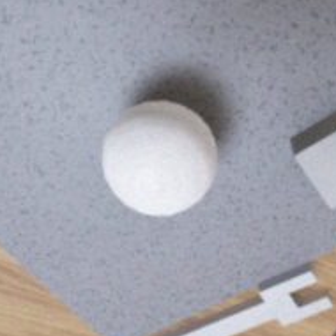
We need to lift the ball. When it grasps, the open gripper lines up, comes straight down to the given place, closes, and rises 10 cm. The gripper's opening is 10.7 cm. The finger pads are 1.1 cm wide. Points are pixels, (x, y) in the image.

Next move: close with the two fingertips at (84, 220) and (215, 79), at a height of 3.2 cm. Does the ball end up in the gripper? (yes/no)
yes
